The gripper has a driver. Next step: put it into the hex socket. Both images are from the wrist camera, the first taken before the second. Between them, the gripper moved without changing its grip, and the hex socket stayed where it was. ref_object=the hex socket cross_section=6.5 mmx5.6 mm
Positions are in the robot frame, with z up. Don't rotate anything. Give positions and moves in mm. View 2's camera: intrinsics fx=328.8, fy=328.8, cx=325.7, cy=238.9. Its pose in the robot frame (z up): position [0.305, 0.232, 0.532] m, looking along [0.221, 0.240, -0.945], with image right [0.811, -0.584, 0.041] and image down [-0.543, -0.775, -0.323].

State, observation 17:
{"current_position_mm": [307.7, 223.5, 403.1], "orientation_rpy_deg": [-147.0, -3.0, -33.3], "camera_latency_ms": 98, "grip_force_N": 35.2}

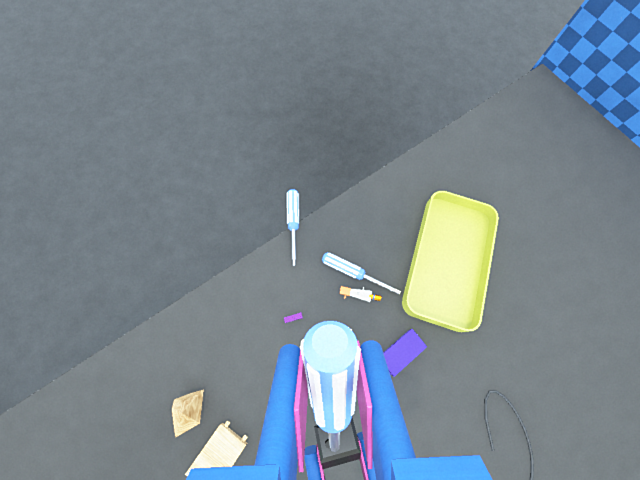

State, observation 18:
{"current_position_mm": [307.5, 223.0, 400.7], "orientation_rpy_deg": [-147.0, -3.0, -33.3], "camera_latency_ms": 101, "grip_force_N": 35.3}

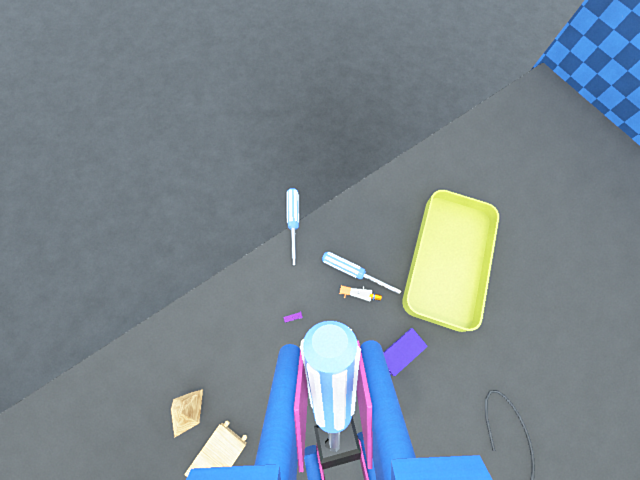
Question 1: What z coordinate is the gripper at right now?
400.7 mm
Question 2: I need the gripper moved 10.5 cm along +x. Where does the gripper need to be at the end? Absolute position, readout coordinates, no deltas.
[412.5, 223.0, 400.7]
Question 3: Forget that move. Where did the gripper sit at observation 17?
[307.7, 223.5, 403.1]
